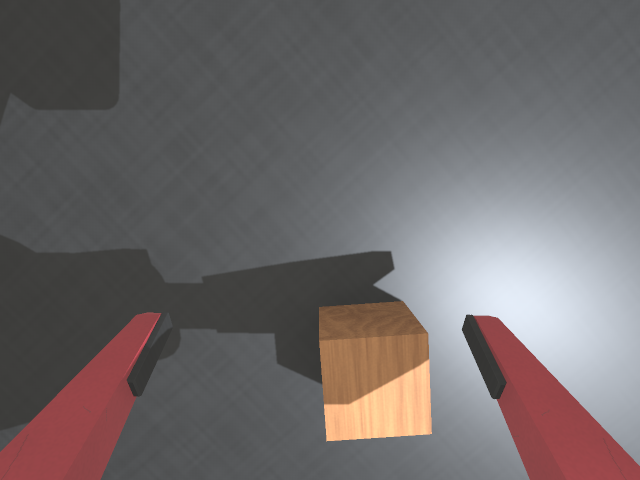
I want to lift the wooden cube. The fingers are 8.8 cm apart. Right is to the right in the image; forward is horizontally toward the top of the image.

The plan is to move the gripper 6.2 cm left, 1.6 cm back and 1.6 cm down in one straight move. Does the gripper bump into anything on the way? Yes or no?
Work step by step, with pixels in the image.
Path of the gripper's tip: (317, 320) to (142, 348)
Height above the table: 3.9 cm to 2.3 cm
After 1.2 cm, a finger hits the wooden cube at (426, 333).
Answer: Yes
